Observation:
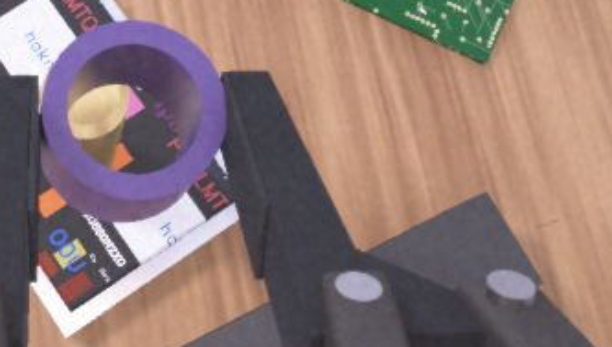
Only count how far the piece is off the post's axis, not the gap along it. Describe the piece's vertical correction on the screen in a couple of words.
Move it up

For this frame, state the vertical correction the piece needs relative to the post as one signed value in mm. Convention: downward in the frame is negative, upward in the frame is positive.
+11.8 mm

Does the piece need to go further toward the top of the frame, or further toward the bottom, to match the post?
Further toward the top

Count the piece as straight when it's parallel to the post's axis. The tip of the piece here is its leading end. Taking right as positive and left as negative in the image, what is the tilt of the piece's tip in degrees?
-2°

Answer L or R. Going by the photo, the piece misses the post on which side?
R

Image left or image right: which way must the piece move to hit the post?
Image left

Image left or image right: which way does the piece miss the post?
Image right
